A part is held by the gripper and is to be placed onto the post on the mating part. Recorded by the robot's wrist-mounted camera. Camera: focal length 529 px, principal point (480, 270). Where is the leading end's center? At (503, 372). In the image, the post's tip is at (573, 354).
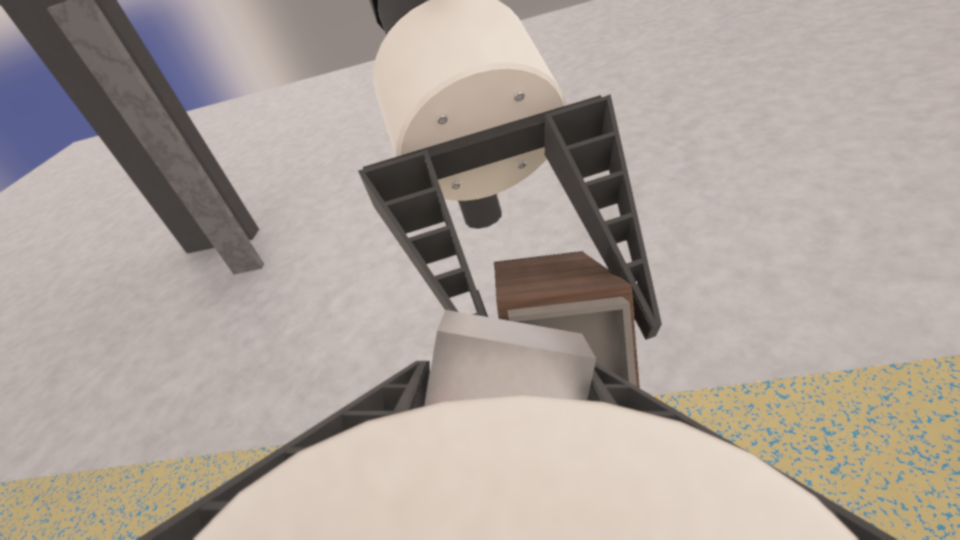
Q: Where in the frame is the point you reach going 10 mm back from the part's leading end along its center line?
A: (504, 384)
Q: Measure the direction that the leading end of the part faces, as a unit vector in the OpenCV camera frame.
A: [0.03, -0.16, 0.99]
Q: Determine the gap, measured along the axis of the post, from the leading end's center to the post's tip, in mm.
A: 11 mm
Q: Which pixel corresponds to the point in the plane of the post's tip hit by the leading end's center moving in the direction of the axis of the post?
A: (502, 360)
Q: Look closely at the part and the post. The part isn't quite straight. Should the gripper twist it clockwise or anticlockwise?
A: anticlockwise
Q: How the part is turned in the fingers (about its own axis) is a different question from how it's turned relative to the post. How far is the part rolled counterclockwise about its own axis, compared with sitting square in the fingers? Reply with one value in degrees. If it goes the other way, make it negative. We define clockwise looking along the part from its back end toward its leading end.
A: -10.4
